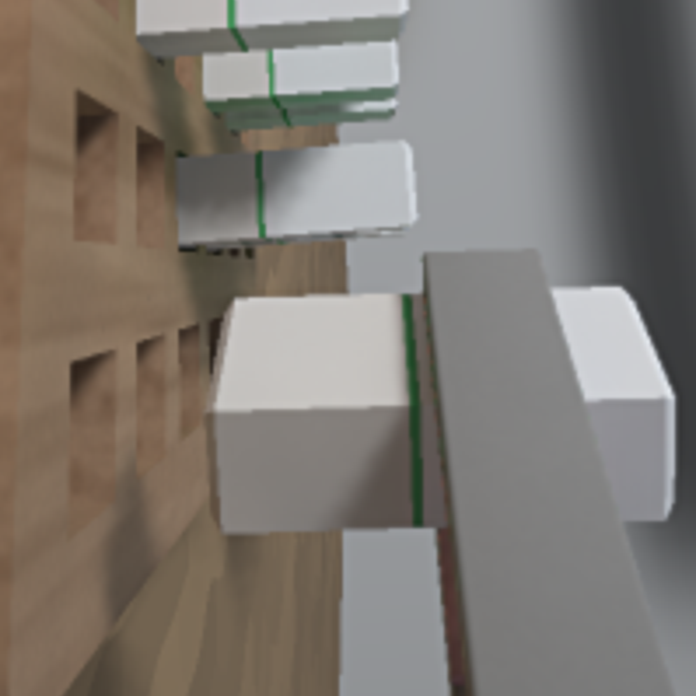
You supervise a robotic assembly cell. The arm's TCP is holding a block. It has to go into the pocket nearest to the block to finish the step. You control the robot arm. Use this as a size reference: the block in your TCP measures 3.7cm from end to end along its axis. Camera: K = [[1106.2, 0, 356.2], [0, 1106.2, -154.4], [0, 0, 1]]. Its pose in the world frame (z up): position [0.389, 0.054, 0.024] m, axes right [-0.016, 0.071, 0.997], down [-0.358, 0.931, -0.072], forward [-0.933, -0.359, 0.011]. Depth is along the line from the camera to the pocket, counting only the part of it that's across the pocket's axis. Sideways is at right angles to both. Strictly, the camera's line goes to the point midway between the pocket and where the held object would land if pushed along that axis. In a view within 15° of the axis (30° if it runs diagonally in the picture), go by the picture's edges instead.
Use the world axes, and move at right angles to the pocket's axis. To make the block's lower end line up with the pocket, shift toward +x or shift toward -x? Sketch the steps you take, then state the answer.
Move toward the bottom of the picture ≈ 1.3 mm, along [0.10, 0.99, 0.00]
Move further from the camera ≈ 2.3 mm, along [-0.99, 0.10, 0.00]
x: 1.3 × 0.1 + 2.3 × -0.99 = -2.1 mm
Answer: -x

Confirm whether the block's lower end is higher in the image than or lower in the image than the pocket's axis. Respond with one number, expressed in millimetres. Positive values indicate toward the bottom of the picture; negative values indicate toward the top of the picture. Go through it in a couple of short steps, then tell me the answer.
Tip at (218, 408), pocket at (94, 435)
Gap along the axis ≈ 11.0 mm
Pushed straight in, it lands at (88, 418)
Its miss has a component of 17.5 px toward the top of the picture
Scale that way ≈ 13.2 px/mm
Offset = 17.5 / 13.2 = 1.3 mm
Answer: -1.3

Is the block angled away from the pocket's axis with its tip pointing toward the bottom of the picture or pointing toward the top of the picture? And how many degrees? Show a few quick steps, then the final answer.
Tip at (218, 408)
30 mm back along its center line: (571, 397)
If it were straight, that would be at (570, 381)
The difference has a component of 16.7 px toward the bottom of the picture
At about 13.22 px/mm, that's 16.7 / 13.22 = 1.3 mm
Its back end leans asin(1.3 / 30) = 2° that way, so its tip points toward the top of the picture
Answer: Up, 2 deg

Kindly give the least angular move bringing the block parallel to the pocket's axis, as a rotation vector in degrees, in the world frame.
[2, 0, 0]

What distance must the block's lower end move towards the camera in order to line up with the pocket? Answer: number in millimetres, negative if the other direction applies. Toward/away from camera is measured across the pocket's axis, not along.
-2.3

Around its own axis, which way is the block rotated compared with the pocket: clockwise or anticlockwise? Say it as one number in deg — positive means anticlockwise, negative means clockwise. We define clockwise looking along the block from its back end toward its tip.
31

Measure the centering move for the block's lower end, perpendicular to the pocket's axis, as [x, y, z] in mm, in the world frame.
[-2.1, 1.5, 0.0]

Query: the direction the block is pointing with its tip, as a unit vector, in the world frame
[0.00, -0.04, -1.00]

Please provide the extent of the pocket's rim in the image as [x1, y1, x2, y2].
[67, 348, 116, 543]

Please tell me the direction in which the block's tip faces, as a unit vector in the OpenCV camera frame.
[-1.00, 0.03, 0.01]

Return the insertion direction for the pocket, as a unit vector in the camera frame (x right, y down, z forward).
[-1.00, 0.07, -0.01]

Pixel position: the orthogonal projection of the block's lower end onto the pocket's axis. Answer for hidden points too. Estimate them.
(221, 425)
